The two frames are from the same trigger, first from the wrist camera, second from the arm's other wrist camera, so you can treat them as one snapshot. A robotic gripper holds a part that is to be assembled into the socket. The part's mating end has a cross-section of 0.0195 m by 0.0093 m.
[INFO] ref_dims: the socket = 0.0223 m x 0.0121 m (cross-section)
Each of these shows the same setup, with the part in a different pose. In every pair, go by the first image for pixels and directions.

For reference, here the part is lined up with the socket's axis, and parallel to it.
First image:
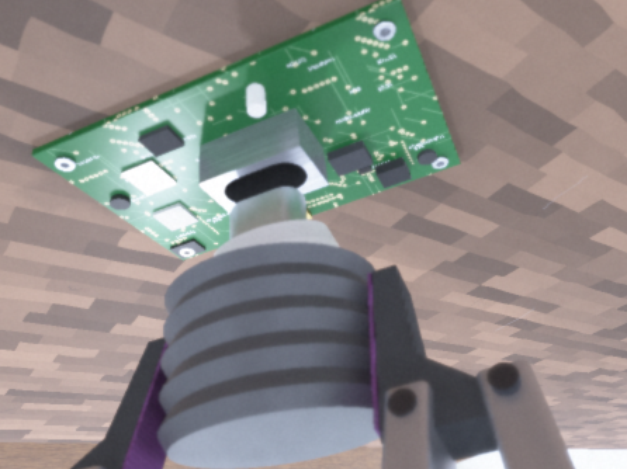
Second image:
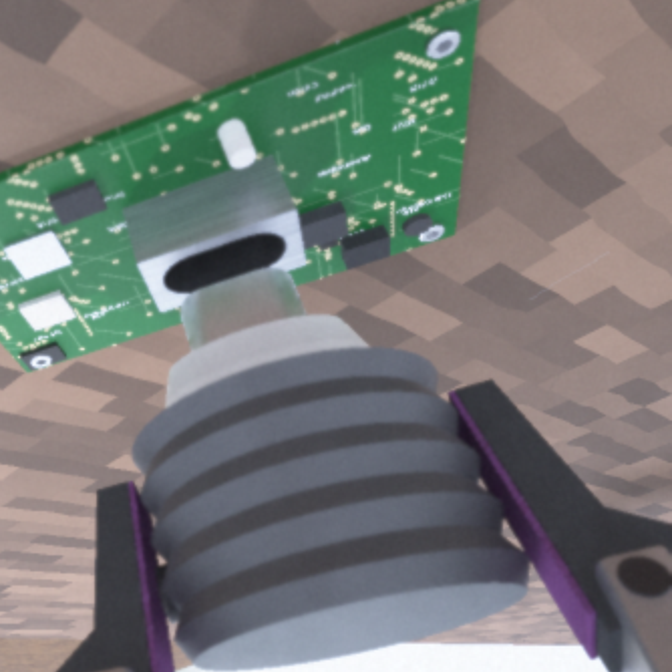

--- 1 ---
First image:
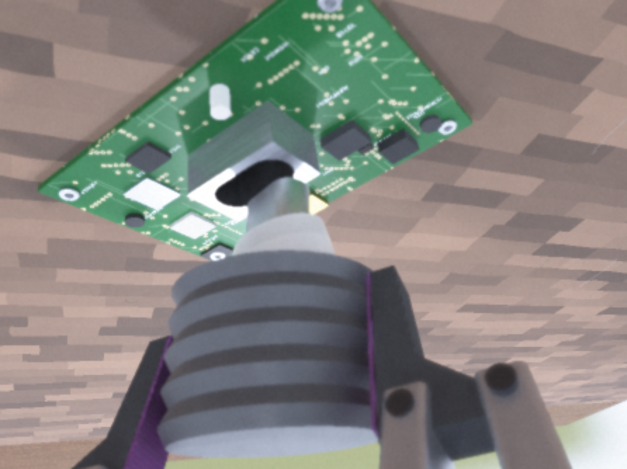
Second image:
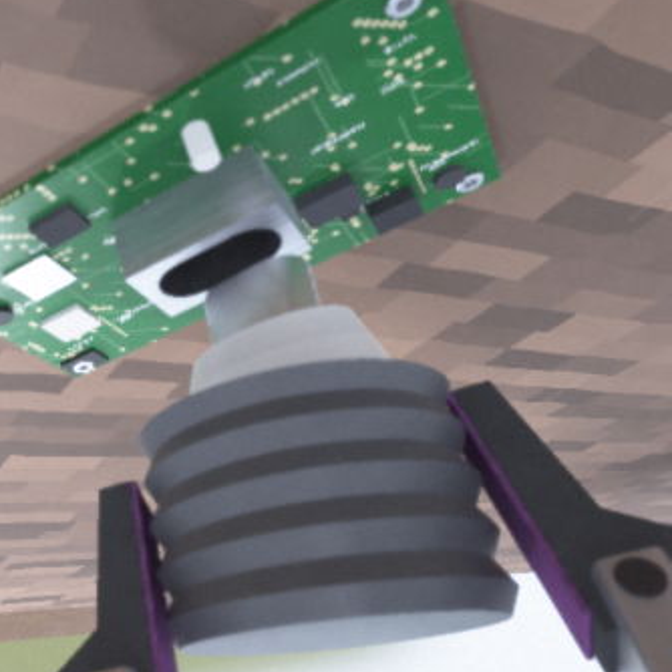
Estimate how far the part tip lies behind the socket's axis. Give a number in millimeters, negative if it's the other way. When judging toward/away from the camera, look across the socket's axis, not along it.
0.5
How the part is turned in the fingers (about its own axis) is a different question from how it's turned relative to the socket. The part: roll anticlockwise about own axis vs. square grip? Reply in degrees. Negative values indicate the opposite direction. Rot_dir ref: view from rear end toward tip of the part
29
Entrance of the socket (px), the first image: (254, 184)
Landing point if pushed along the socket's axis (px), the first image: (276, 184)
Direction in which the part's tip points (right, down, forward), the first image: [-0.06, -0.87, 0.49]

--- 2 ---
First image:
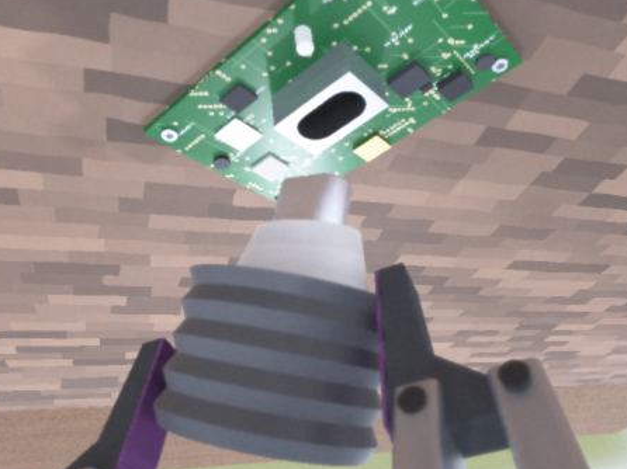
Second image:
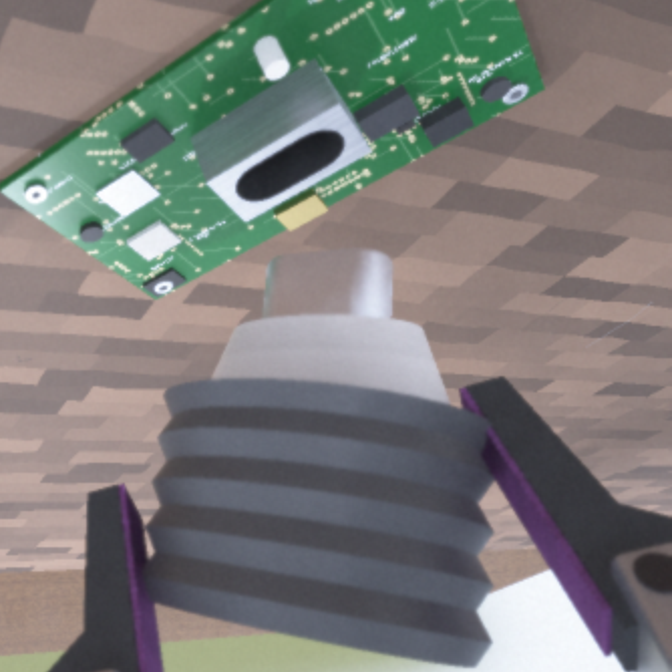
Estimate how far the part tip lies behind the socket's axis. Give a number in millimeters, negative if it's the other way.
-11.5
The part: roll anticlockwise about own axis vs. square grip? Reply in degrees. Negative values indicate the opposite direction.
20
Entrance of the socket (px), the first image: (331, 116)
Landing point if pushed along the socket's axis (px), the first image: (303, 89)
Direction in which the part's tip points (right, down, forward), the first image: [0.18, -0.94, 0.29]

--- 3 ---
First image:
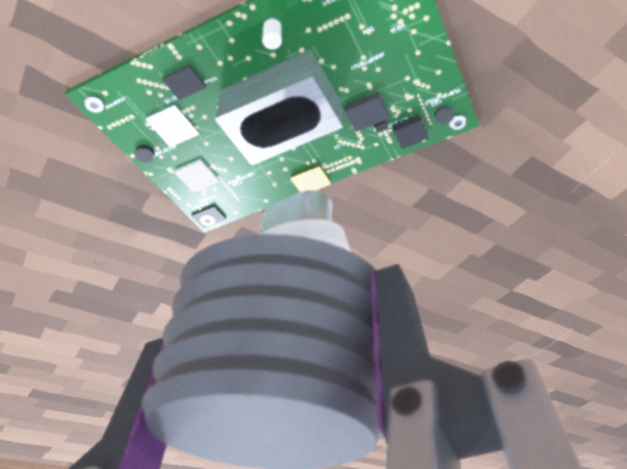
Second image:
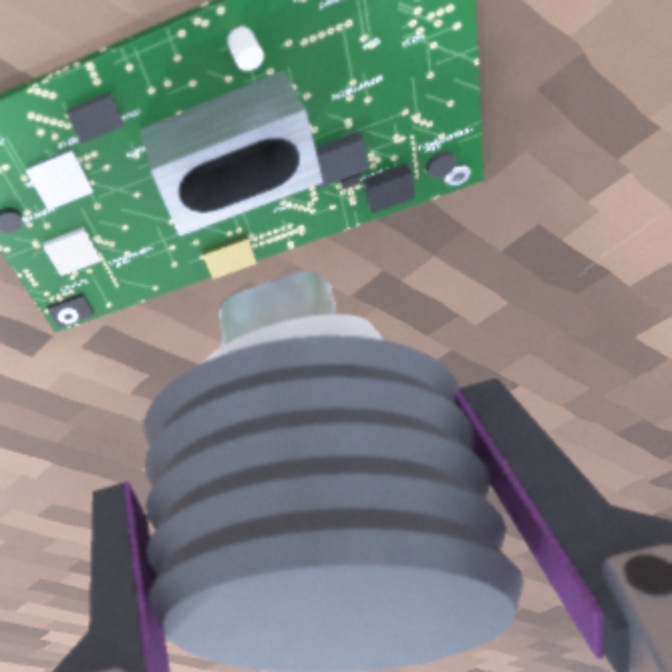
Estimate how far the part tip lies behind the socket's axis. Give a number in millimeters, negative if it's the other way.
11.7
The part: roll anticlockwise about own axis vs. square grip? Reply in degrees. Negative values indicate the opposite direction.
14
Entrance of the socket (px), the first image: (280, 123)
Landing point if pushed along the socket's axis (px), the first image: (297, 158)
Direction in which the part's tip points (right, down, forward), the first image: [0.06, -0.76, 0.64]

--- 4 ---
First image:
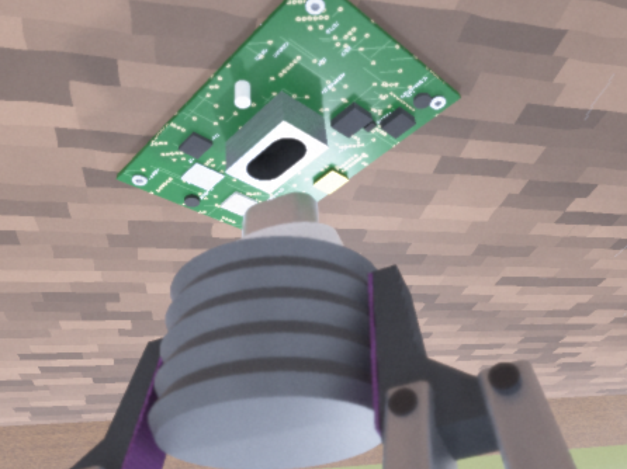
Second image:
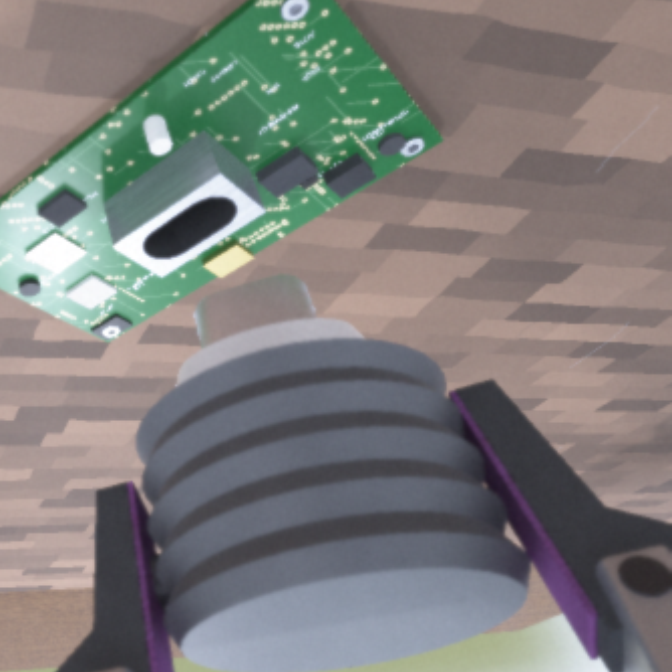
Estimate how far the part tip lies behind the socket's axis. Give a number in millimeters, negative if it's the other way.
-14.6
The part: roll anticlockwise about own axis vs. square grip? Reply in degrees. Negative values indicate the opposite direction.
0
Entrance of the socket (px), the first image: (276, 160)
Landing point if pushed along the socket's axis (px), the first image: (275, 125)
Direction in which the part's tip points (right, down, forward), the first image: [-0.06, -0.77, 0.64]

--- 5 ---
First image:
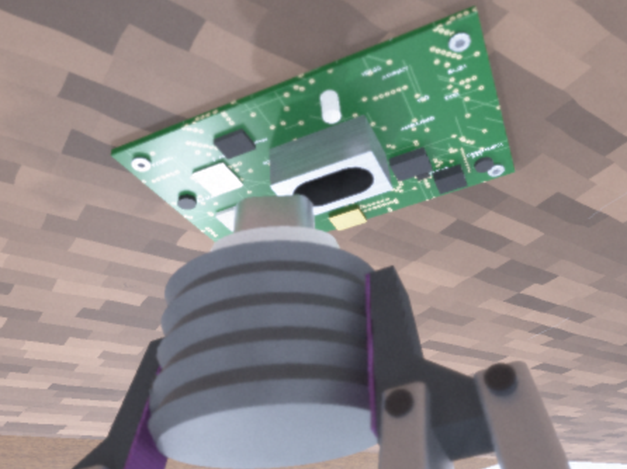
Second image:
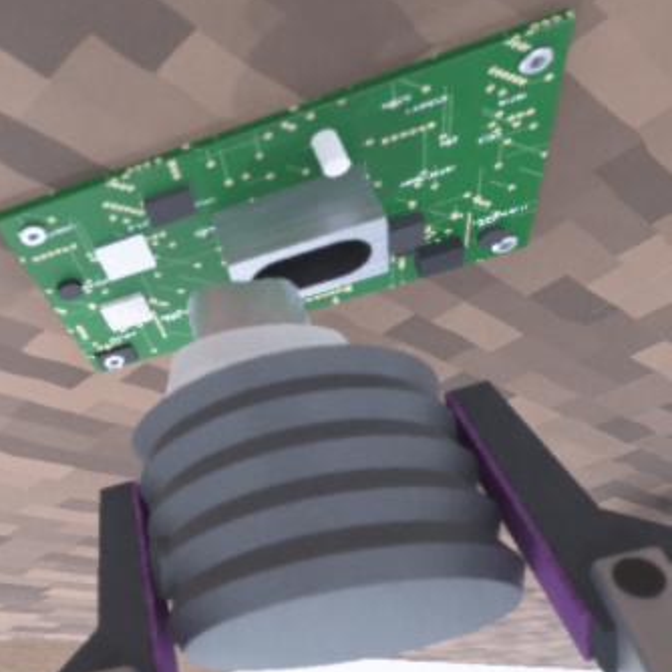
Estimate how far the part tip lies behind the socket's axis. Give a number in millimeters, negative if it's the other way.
-2.8
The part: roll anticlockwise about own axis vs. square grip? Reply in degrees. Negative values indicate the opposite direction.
-23
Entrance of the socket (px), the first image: (333, 187)
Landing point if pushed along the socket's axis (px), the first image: (272, 186)
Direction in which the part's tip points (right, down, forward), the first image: [-0.09, -0.79, 0.61]
